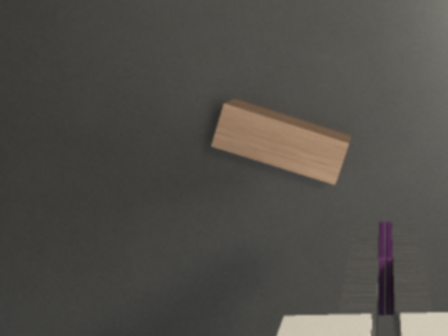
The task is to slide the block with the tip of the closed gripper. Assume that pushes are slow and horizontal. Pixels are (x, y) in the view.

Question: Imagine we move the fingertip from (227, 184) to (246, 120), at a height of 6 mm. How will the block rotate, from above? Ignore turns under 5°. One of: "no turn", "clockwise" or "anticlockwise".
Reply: clockwise
